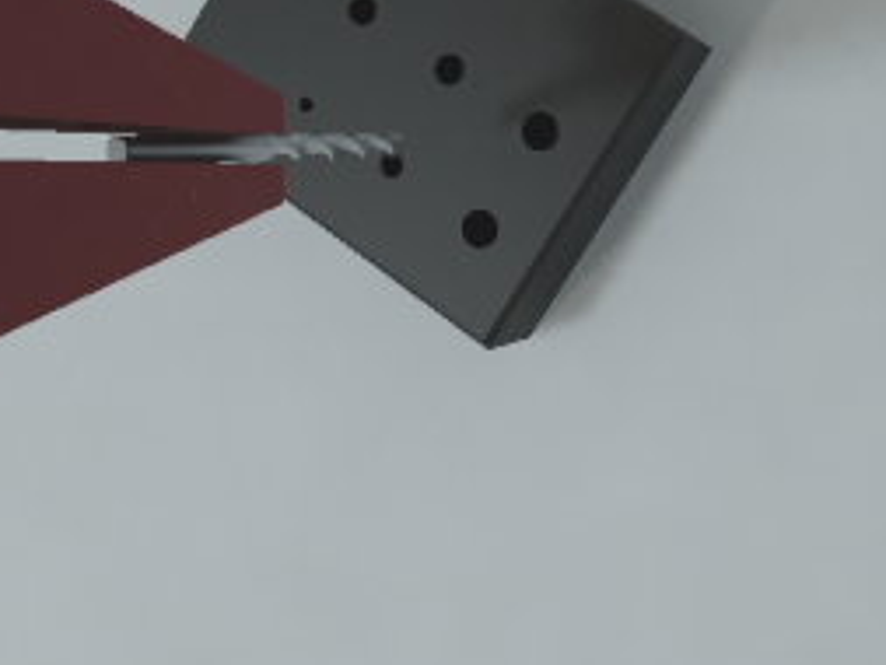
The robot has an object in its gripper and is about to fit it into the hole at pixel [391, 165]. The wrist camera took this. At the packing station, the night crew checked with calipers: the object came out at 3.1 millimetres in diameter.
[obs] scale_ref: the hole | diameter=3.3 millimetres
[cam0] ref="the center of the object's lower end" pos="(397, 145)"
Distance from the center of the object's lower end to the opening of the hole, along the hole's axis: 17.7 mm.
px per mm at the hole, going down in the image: 6.8
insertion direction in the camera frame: [0.31, 0.04, 0.95]
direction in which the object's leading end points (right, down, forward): [0.38, 0.00, 0.92]
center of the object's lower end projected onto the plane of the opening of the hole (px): (446, 148)
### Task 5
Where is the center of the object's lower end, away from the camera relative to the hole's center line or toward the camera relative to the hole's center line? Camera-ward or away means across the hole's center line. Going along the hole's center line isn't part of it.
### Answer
toward
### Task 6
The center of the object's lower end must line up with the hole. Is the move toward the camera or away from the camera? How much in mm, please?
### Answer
away, 9 mm
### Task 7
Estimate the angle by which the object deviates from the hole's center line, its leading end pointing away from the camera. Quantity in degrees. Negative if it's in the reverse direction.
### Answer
-4.5
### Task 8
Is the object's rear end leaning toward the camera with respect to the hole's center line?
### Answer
no
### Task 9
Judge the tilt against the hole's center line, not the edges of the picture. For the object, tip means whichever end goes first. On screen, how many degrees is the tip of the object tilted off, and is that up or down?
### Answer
2.3°, up
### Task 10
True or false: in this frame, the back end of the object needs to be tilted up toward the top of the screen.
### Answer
True
